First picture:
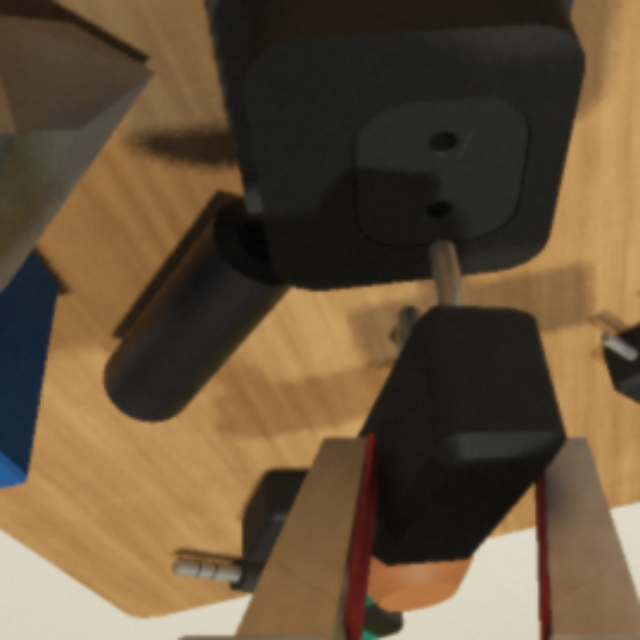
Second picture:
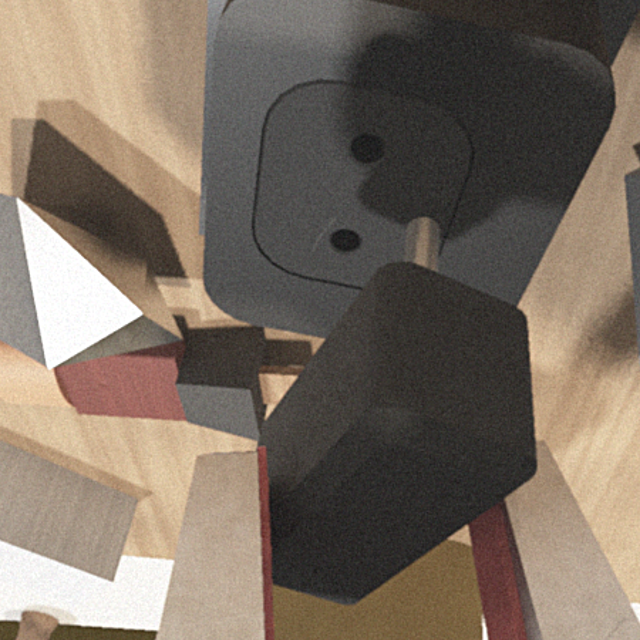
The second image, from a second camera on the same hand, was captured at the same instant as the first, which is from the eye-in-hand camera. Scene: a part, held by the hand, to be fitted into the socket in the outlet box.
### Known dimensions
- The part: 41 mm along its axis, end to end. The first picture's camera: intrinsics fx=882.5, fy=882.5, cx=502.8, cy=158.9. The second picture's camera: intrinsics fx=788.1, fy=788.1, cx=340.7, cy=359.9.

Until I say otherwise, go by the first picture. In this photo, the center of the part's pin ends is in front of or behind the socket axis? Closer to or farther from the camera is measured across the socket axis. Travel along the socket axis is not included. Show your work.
The first picture: tip at [424, 280], socket at [441, 178]
The second picture: tip at [389, 272], socket at [355, 199]
Let g be the gap along the axis, d the offset away from the first picture's camera, and s the offset to the right in the first picture
s ≈ -6.4 mm
In the first picture it looks 16.7 mm out along the axis: 0.76 g + 0.65 d + 0.02 s = 16.7
In the second picture it looks 9.4 mm out along the axis: 0.63 g - 0.77 d + 0.06 s = 9.4
Solving: g = 19.4 mm, d = 3.2 mm
So: Behind
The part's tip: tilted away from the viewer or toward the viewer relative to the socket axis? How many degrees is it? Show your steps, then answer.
If it were straight, the part would be seen about 55° from end-on
It's seen about 55° from end-on
Its back end leans 55 - 55 = 0°
So: 0 deg
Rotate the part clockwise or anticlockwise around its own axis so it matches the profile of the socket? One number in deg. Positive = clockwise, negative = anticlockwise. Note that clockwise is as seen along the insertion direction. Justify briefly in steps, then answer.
Across its tip, its midline runs from [412, 279] to [435, 280]
Matched to the socket, that would run from [412, 281] to [436, 278]
So it's rolled about 16° clockwise
So: -16
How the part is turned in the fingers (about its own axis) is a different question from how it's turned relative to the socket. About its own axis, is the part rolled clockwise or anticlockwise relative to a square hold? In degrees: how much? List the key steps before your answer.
Across its tip, its midline runs from [412, 279] to [435, 280]
Square in the fingers, that would run from [412, 282] to [435, 278]
So it's rolled about 21° clockwise
So: 21 deg clockwise
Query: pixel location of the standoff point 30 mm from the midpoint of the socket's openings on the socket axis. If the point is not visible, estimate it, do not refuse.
[469, 314]
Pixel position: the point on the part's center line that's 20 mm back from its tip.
[441, 382]
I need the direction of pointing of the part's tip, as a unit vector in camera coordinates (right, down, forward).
[-0.20, -0.73, 0.66]
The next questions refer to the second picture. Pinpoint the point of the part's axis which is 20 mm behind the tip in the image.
[379, 383]
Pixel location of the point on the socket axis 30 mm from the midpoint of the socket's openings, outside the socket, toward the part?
[336, 339]
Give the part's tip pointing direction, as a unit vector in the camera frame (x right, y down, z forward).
[0.10, -0.77, 0.63]
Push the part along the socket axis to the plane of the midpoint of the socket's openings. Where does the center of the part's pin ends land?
[397, 185]
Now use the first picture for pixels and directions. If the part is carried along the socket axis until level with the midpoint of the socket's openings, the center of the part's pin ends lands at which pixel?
[409, 196]
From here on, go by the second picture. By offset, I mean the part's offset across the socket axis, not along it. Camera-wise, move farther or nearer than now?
Farther
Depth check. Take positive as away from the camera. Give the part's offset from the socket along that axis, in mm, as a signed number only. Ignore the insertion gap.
-3.5
